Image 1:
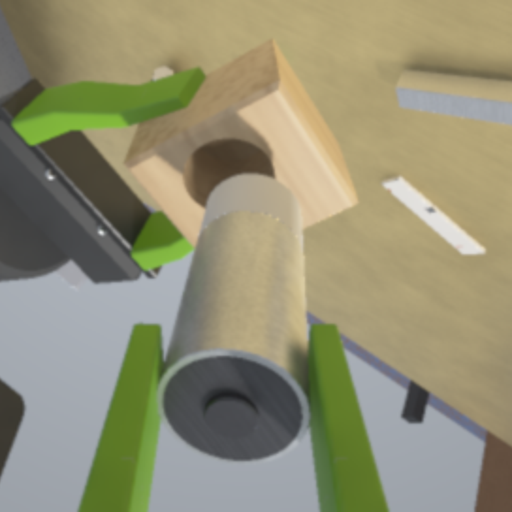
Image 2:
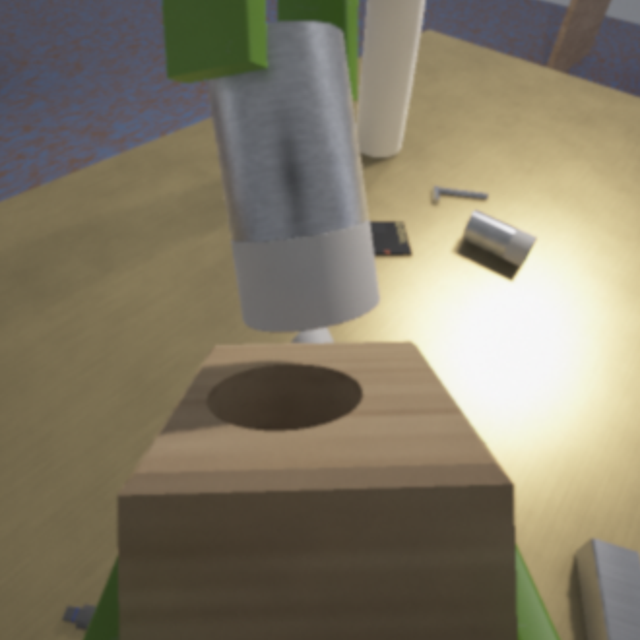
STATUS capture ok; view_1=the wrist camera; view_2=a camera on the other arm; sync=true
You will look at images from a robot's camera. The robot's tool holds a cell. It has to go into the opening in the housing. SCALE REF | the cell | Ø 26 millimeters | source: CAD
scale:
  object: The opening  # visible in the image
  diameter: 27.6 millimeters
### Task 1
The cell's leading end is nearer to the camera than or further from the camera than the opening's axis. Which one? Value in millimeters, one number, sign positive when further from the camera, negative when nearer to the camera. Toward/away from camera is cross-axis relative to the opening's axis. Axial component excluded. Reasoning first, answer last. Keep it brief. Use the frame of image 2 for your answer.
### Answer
Image 2: tip at (311, 308), opening at (285, 392)
Image 1: tip at (253, 215), opening at (229, 177)
Let g be the gap along the axis, d the offset away from image 2's camera, and s the offset to the right in image 2
s ≈ 5.1 mm
In image 2 it looks 14.3 mm out along the axis: 0.92 g + 0.39 d - 0.01 s = 14.3
In image 1 it looks 6.9 mm across the axis (right is positive): 0.82 d + 0.58 s = 6.9
Solving: g = 13.6 mm, d = 4.8 mm
So: 4.8
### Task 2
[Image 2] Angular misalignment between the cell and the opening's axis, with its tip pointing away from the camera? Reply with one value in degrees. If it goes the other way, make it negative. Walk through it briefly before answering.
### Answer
If it were straight, the cell would be seen about 76° from end-on
It's seen about 74° from end-on
Its tail end leans 76 - 74 = 2° nearer to the camera, so its tip points further from the camera
So: 2
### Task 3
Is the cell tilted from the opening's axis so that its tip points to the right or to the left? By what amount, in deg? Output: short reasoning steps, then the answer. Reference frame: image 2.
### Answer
Tip at (311, 308)
50 mm back along its center line: (273, 44)
If it were straight, that would be at (306, 45)
The difference has a component of 33.5 px to the left
At about 5.34 px/mm, that's 33.5 / 5.34 = 6.3 mm
Its tail end leans asin(6.3 / 50) = 7° that way, so its tip points to the right
So: 7° right
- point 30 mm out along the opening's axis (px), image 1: (226, 260)
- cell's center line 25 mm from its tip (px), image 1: (245, 289)
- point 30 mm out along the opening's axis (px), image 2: (282, 223)
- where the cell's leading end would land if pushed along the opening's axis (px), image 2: (313, 380)
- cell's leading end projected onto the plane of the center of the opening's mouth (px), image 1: (252, 182)
